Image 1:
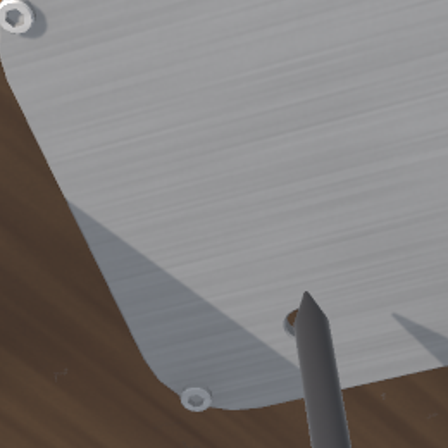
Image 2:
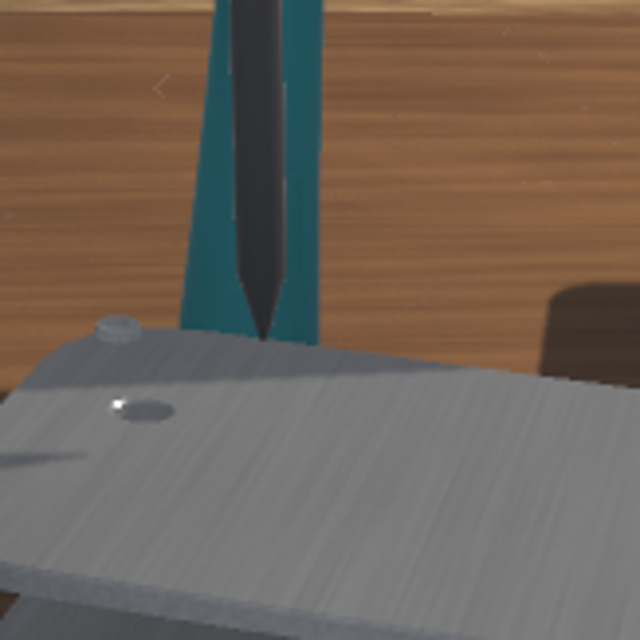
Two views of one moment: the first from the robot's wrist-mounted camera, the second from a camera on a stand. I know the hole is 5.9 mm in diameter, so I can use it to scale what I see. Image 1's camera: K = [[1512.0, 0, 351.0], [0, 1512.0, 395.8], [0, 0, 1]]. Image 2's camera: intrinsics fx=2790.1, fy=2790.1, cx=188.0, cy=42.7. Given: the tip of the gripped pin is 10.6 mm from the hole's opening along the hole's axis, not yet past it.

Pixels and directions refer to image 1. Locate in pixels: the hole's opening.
[305, 325]
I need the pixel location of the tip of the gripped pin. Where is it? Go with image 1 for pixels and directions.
[306, 293]
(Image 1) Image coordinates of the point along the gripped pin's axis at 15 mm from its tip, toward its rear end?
[317, 360]
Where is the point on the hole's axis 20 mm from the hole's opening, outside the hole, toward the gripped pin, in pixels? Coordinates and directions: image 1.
[299, 411]
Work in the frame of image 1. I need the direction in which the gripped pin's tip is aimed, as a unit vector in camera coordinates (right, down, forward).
[-0.12, -0.64, 0.76]
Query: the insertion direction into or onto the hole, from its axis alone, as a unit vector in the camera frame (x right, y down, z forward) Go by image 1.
[0.02, -0.63, 0.77]
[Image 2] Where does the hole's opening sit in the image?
[141, 410]
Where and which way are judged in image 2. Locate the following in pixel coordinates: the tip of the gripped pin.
[263, 339]
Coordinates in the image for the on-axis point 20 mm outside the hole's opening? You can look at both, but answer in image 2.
[152, 214]
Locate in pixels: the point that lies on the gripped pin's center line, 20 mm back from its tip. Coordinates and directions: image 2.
[258, 142]
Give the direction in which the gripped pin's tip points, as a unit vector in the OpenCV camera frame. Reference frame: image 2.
[0.03, 0.94, 0.33]
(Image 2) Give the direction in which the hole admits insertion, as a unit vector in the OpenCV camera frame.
[-0.05, 0.97, 0.23]
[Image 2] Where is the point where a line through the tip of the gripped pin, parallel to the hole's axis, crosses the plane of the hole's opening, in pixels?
[256, 444]
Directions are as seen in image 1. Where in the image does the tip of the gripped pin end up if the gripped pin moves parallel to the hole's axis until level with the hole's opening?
[309, 250]
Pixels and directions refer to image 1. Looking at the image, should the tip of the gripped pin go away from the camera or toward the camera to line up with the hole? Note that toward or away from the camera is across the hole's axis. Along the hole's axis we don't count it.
Away
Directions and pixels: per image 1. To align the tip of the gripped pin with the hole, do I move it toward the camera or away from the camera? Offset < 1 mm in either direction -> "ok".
Away
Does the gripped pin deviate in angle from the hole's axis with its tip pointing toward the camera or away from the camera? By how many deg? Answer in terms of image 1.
0°
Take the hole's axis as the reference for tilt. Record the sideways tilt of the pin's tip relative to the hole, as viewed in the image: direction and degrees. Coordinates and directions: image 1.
Left, 8°
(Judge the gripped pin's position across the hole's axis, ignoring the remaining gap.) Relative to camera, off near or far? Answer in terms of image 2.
Near
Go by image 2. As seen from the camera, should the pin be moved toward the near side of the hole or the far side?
far
